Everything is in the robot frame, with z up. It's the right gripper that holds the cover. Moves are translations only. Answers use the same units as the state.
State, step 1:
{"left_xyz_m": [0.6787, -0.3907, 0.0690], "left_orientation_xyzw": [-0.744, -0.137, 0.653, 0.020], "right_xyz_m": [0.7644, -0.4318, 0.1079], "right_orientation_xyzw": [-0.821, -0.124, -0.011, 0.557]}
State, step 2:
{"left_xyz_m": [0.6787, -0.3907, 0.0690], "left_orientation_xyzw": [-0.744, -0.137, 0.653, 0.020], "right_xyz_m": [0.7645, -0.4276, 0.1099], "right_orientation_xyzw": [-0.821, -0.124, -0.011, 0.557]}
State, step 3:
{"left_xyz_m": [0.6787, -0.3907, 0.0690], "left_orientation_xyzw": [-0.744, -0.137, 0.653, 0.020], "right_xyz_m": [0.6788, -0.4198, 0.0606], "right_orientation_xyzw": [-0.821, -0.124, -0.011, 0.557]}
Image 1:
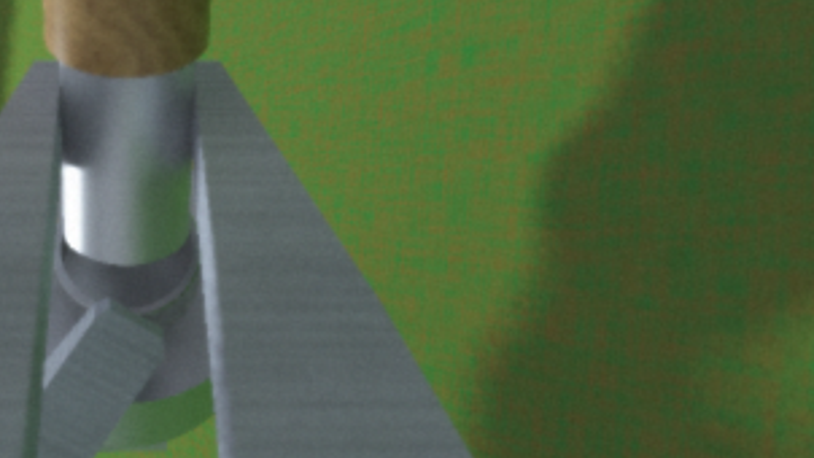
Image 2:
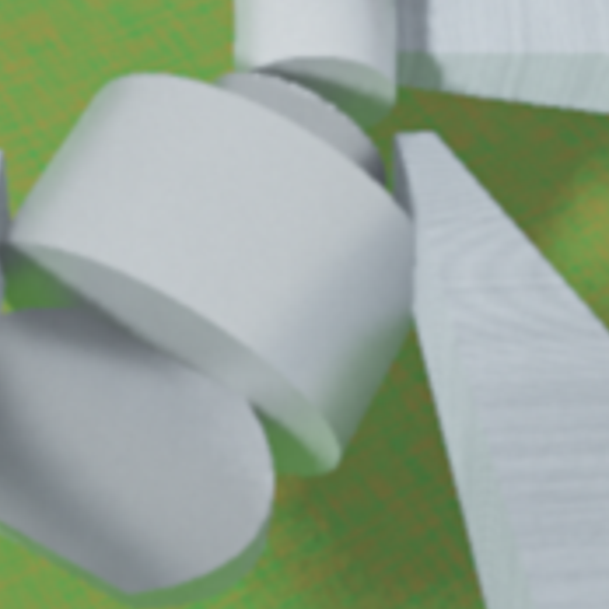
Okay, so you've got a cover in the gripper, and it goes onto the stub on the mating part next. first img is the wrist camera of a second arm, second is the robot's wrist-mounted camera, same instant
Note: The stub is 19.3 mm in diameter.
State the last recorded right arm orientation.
[-0.821, -0.124, -0.011, 0.557]
